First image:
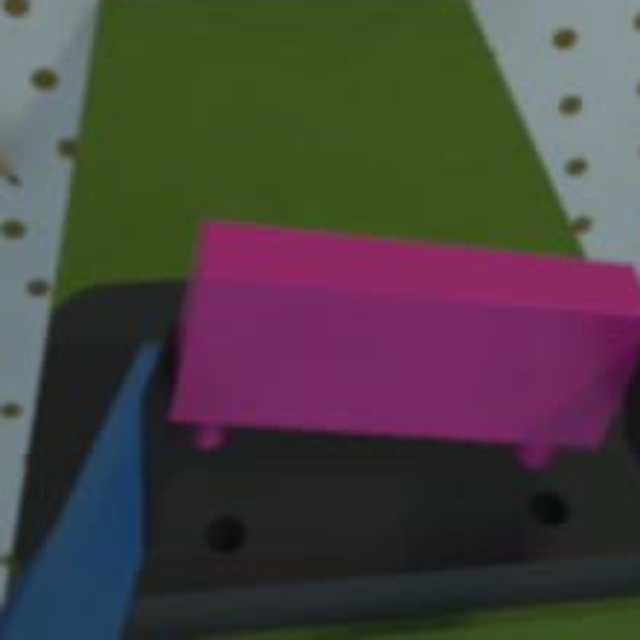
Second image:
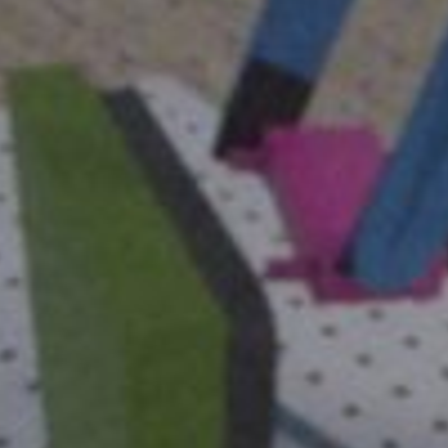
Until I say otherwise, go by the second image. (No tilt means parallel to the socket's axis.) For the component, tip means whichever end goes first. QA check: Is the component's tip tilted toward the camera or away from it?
The tip is tilted 8.3° away from the camera.
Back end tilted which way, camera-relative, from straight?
Toward the camera.
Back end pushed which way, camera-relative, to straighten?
Away from the camera.
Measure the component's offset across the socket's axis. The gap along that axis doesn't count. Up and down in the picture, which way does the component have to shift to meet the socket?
Up
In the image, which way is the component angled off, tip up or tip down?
Tip up
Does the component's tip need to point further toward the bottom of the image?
Yes
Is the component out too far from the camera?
Yes
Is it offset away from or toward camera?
Away
